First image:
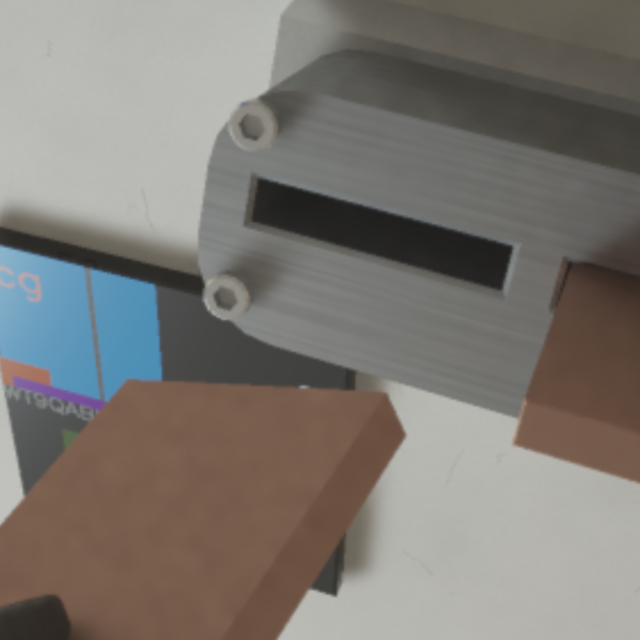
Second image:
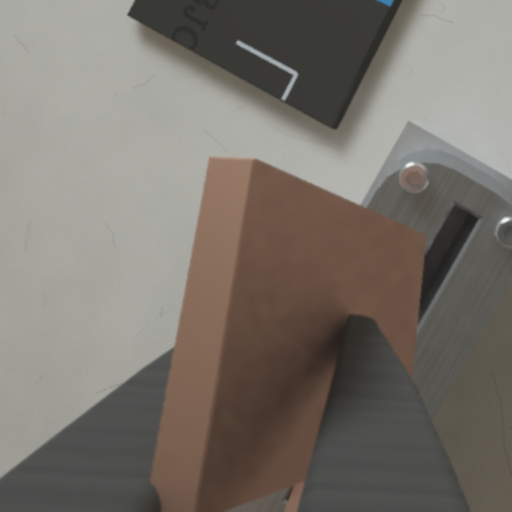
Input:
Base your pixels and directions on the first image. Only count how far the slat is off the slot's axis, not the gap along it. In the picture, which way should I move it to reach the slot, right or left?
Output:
right
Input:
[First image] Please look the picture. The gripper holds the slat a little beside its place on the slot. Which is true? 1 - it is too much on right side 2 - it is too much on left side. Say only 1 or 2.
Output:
2
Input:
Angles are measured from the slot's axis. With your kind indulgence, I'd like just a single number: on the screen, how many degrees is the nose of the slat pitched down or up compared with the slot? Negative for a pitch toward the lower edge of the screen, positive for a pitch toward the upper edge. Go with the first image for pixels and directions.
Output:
+20°
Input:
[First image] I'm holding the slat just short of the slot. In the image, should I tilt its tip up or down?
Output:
Down
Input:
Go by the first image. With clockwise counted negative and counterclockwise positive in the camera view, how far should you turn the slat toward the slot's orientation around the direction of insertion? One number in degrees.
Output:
-27°
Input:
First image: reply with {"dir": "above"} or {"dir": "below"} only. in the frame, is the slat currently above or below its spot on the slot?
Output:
{"dir": "below"}
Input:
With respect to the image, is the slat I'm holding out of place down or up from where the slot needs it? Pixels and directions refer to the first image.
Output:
down
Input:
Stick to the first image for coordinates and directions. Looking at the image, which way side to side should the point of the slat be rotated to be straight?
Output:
Left
